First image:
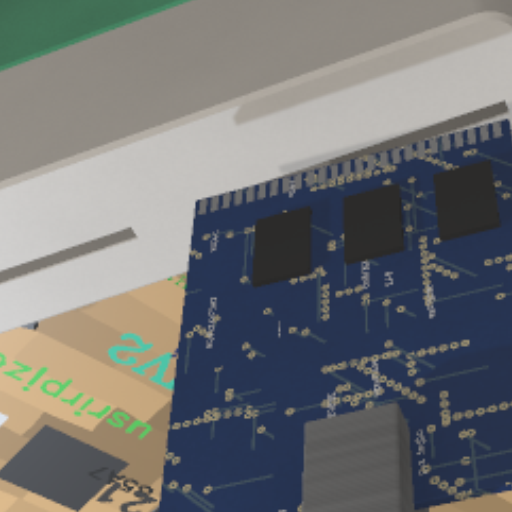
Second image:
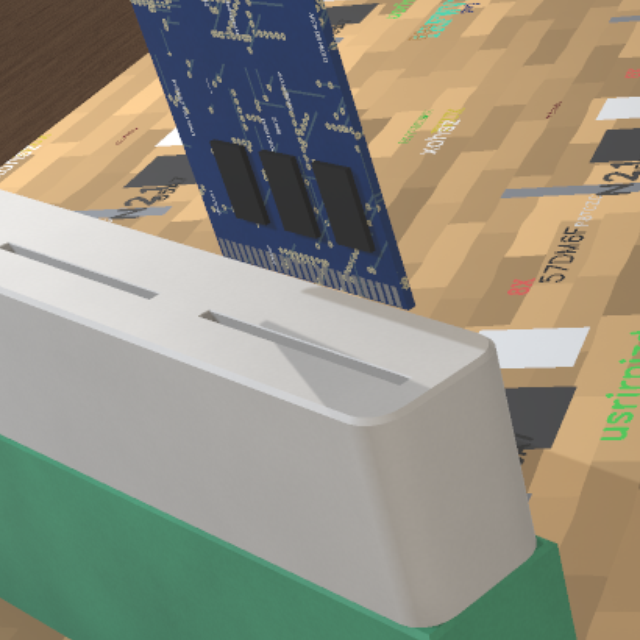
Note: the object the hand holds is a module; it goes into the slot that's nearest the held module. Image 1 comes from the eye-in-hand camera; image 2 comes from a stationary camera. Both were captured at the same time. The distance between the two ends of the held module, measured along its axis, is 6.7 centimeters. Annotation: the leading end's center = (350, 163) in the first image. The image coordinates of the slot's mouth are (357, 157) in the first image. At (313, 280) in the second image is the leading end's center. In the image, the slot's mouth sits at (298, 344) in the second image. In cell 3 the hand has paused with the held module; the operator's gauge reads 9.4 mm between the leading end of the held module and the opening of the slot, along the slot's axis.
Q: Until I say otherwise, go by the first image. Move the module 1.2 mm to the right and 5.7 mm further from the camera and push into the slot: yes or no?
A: No. Swing the module's tail end 2.0° to the right and 2.7° nearer to the camera, pivoting on its leading end. Twist it 2.8° anticlockwise, as seen from its tail end. Then make that move, and guide it straight in.
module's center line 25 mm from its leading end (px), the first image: (352, 273)
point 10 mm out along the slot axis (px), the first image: (360, 193)
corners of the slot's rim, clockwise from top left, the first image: (210, 200), (505, 101), (509, 112), (216, 210)
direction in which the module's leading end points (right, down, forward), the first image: [-0.03, -0.69, 0.72]
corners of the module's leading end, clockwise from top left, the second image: (225, 257), (232, 253), (413, 305), (405, 310)
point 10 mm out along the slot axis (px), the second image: (284, 291)
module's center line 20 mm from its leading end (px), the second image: (276, 170)
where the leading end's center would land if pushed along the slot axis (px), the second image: (327, 330)
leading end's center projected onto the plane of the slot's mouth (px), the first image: (347, 129)
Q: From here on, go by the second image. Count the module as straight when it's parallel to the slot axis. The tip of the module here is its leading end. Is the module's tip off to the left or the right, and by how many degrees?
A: The right, 3.2°
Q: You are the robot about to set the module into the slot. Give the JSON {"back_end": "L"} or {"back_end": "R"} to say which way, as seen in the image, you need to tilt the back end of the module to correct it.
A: {"back_end": "R"}
